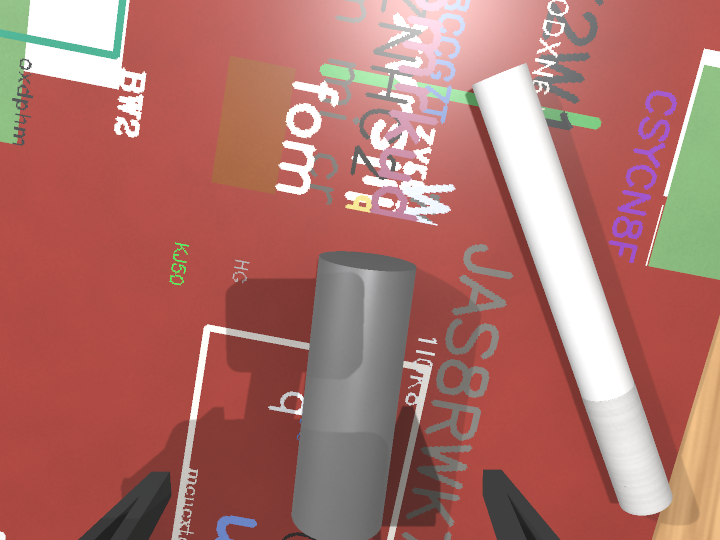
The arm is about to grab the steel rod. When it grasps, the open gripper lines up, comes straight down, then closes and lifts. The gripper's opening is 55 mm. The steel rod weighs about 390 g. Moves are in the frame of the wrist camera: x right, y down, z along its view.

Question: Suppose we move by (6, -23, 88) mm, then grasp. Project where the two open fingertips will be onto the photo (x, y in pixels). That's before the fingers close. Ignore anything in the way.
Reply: (271, 316) and (448, 315)

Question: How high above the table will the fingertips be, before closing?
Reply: 3 mm

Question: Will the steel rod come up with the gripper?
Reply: Yes.
